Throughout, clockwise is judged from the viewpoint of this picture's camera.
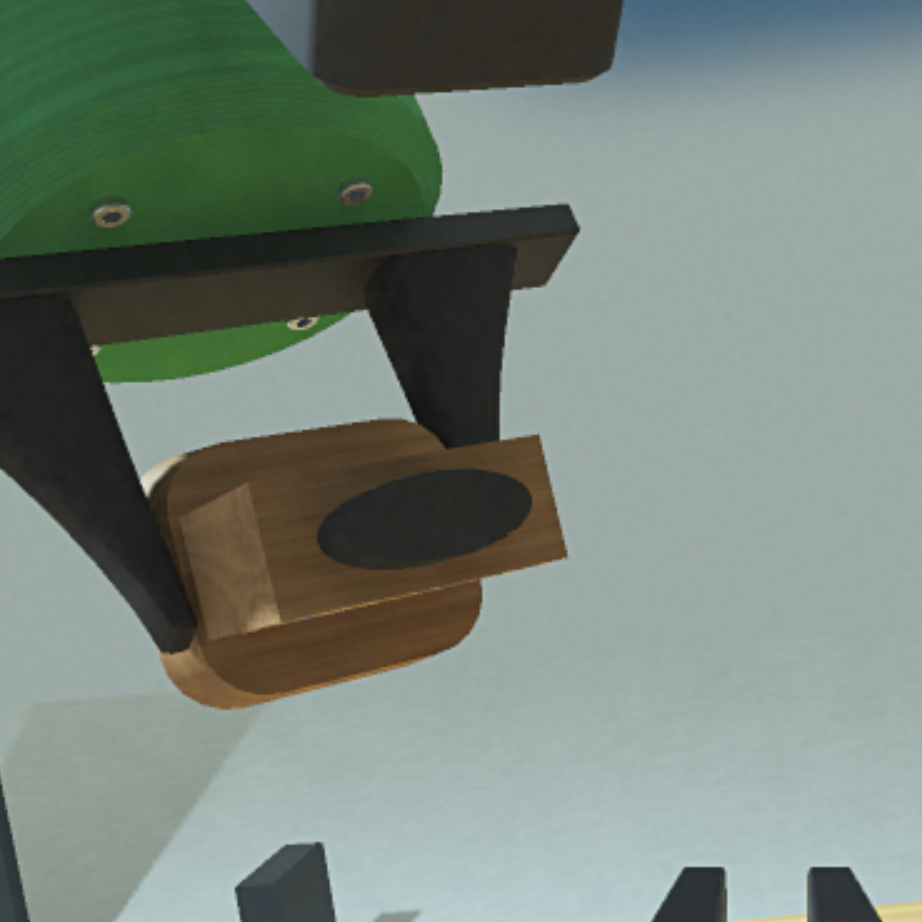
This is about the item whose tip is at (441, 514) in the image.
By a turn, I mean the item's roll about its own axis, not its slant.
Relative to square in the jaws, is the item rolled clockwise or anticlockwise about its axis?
Clockwise

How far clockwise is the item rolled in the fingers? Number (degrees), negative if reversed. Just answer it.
2
